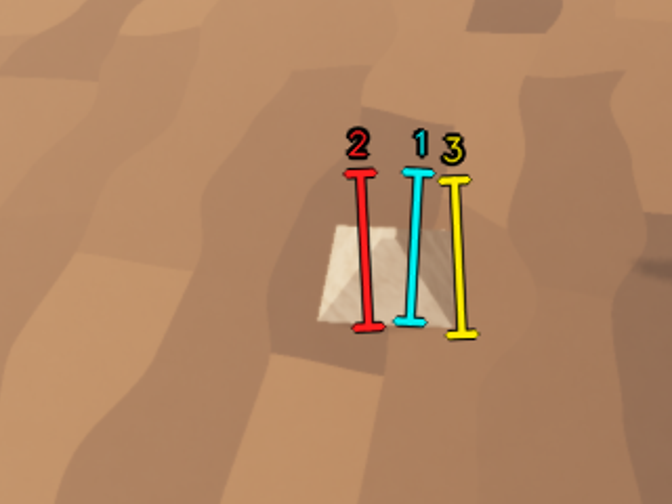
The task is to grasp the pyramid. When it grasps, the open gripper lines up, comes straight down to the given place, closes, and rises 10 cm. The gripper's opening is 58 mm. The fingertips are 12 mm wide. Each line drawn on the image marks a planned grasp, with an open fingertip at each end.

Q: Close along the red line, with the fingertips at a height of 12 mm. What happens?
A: It slips out of the fingers as they lift.
